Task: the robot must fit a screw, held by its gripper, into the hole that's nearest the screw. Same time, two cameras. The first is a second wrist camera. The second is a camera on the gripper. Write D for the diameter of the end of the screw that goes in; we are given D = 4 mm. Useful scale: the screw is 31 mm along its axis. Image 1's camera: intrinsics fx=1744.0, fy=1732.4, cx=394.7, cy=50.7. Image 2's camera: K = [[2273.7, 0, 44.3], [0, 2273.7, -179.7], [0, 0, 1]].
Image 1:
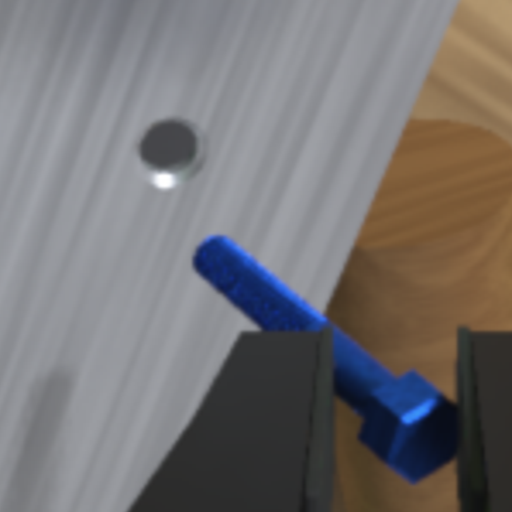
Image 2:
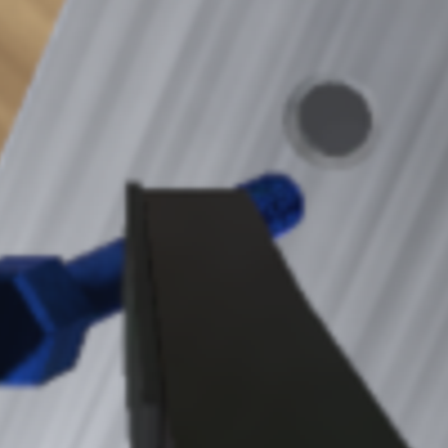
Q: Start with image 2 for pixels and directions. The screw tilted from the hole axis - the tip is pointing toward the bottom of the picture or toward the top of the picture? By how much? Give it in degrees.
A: up, 1°
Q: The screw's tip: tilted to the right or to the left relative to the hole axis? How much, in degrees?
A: right, 18°
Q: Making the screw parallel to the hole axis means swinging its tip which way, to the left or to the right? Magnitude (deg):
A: left, 18°
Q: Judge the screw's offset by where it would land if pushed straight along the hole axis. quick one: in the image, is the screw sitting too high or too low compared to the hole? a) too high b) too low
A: b
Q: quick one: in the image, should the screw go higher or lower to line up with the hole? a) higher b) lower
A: a
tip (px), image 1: x=212, y=255
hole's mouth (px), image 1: x=170, y=152
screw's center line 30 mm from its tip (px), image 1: x=424, y=436
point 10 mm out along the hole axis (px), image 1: x=190, y=205
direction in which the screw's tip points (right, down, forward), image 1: [-0.57, -0.33, 0.75]
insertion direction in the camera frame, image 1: [-0.29, -0.42, 0.86]
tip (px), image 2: x=279, y=201
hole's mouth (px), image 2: x=332, y=121
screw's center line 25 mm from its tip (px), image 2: x=59, y=302
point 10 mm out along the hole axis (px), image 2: x=307, y=150
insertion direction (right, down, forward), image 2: [0.29, -0.07, 0.96]
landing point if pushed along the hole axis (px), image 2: x=332, y=136
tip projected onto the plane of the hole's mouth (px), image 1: x=169, y=142
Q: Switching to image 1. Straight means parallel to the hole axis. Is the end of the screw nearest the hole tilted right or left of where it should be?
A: left
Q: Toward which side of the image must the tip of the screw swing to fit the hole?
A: Right
